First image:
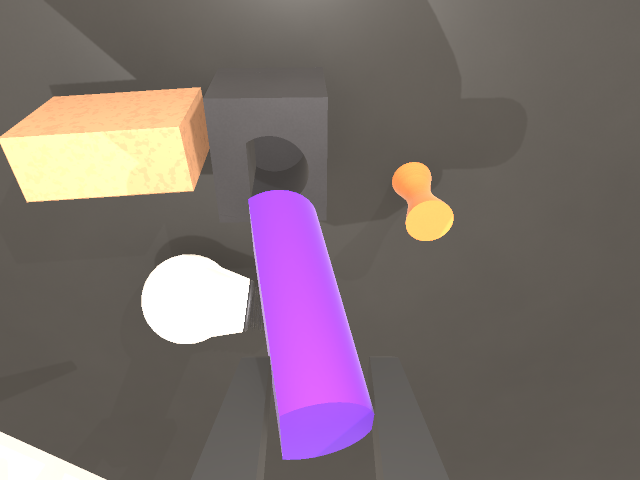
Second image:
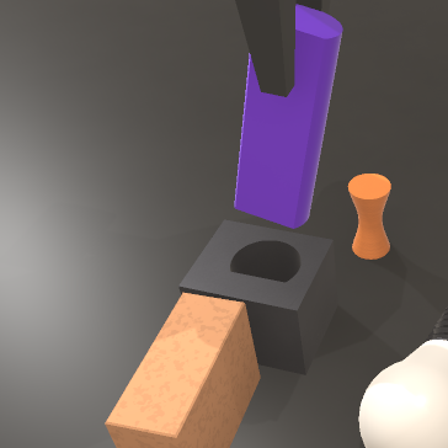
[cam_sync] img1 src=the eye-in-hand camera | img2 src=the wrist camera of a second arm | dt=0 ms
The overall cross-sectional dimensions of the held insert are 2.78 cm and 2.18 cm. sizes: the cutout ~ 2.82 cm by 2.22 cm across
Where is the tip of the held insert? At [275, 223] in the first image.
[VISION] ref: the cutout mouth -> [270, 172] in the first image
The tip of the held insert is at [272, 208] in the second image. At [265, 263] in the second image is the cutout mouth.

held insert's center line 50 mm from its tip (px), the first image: [300, 354]
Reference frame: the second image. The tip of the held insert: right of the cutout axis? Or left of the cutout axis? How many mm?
right, 5.8 mm
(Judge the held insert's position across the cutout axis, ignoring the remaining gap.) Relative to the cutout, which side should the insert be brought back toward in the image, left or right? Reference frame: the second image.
Left
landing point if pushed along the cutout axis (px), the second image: [280, 261]
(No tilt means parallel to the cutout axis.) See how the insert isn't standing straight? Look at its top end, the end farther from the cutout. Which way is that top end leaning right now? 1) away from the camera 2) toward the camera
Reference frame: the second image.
1
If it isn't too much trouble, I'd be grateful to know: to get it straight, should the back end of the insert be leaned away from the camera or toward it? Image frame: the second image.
Toward
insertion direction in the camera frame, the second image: [0.00, 0.69, 0.72]
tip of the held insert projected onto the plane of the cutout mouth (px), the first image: [277, 185]
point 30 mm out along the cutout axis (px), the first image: [266, 214]
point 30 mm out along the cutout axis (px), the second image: [255, 203]
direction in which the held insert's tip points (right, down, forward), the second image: [-0.22, 0.75, 0.63]
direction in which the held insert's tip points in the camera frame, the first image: [-0.19, -0.69, 0.69]
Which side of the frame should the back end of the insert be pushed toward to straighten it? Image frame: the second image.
Left
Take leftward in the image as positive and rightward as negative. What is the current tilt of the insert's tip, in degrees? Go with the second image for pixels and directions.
14°
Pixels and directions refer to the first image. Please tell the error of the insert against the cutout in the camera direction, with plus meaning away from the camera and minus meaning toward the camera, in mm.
+4.9 mm
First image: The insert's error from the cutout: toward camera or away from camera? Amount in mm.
Away from camera, 4.9 mm.
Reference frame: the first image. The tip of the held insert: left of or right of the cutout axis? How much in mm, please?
right, 3.1 mm
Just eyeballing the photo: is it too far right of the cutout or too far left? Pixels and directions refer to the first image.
It's too far right.
